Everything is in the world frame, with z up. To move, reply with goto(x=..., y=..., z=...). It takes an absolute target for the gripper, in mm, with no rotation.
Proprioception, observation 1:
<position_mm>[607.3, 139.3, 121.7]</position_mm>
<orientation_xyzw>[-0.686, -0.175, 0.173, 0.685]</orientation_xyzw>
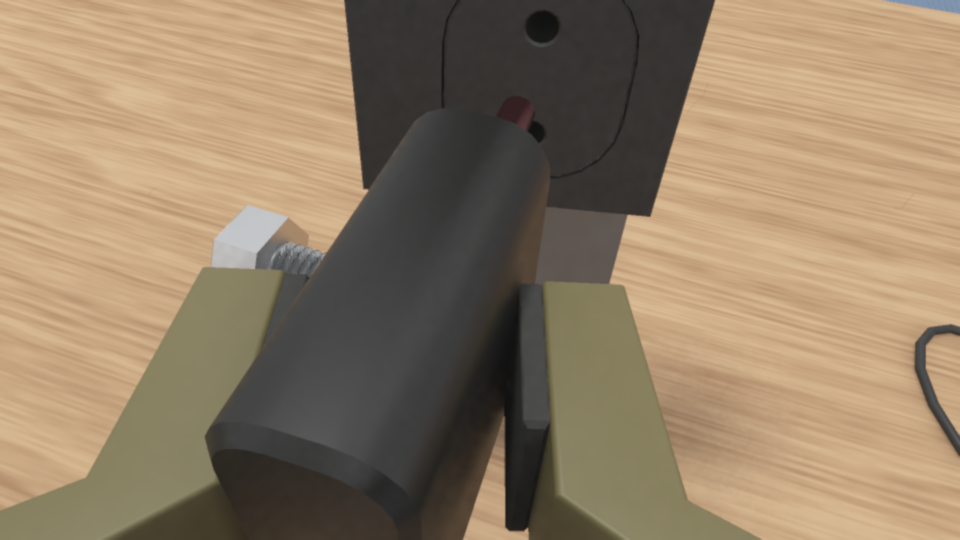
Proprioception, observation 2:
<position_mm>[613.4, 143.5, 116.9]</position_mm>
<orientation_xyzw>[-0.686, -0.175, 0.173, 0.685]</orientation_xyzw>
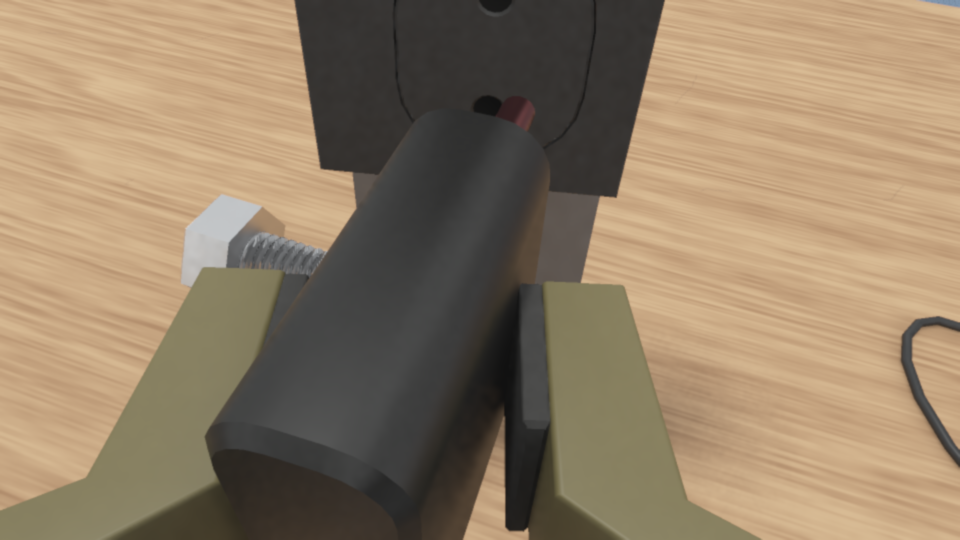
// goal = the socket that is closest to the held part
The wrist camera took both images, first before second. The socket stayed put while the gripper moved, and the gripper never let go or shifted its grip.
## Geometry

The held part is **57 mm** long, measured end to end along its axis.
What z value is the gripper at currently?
116.9

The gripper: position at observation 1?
[607.3, 139.3, 121.7]

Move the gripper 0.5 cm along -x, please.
goto(x=608.4, y=143.5, z=116.9)
